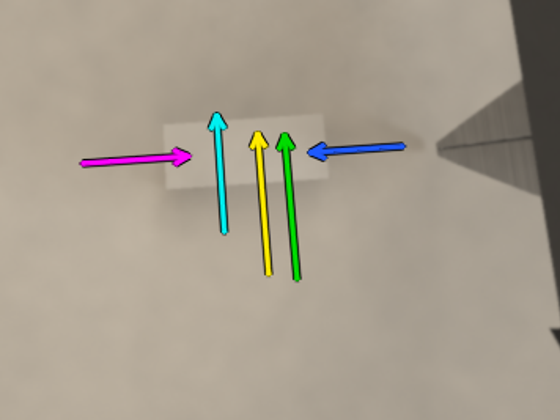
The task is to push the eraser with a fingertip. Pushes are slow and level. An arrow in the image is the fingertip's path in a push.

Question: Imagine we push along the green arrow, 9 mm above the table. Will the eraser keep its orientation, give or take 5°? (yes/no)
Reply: no
